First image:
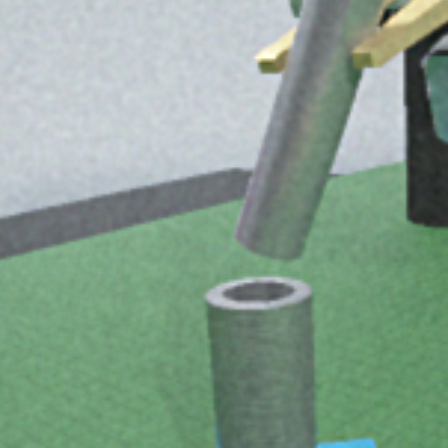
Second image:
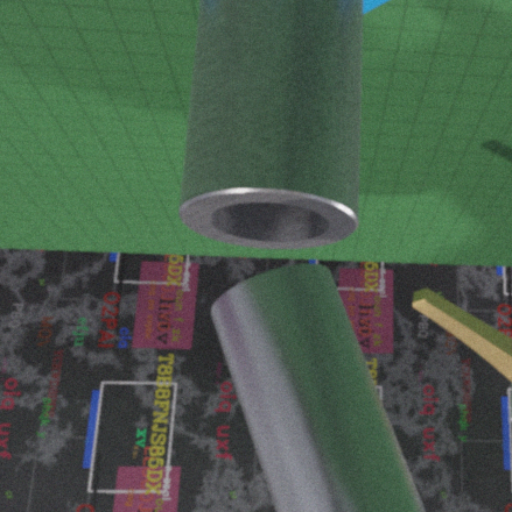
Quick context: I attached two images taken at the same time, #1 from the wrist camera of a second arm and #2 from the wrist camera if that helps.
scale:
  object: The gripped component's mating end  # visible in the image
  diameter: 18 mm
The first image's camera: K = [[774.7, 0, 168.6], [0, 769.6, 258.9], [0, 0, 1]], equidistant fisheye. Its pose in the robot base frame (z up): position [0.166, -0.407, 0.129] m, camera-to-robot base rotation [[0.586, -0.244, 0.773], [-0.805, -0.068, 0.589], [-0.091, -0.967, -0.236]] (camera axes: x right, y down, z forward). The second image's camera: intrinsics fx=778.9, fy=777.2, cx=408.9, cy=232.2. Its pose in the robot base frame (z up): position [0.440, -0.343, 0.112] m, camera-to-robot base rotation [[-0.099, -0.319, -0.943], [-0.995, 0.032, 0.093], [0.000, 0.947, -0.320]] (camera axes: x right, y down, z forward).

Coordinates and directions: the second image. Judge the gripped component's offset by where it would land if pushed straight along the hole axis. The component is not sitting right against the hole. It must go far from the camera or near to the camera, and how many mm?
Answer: Far from the camera, by 3.6 mm.
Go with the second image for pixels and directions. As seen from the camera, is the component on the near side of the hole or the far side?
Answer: near
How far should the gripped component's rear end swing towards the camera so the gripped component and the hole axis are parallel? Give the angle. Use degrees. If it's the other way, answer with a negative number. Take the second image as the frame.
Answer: -8
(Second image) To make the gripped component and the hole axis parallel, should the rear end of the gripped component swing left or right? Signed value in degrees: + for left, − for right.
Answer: 21
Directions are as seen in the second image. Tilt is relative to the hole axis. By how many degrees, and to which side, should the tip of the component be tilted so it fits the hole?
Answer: 21° to the right
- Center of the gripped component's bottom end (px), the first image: [268, 243]
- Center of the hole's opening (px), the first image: [258, 291]
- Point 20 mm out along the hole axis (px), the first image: [253, 214]
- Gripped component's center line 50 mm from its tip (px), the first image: [328, 54]
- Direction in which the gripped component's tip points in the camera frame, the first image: [-0.24, 0.87, 0.43]
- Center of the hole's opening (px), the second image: [270, 223]
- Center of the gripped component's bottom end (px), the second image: [272, 293]
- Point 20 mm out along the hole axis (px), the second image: [262, 352]
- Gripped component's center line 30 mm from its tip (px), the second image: [344, 493]
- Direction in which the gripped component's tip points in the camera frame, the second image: [-0.38, -0.86, 0.35]
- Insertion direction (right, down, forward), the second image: [0.00, -0.95, 0.32]
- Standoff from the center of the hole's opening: 12.1 mm
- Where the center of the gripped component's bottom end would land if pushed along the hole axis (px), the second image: [276, 216]
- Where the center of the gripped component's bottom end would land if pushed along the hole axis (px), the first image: [271, 288]
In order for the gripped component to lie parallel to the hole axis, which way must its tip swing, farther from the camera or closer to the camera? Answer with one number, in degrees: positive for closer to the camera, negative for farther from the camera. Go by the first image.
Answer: 11
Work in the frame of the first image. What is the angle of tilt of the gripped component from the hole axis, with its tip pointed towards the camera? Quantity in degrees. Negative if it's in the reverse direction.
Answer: -11
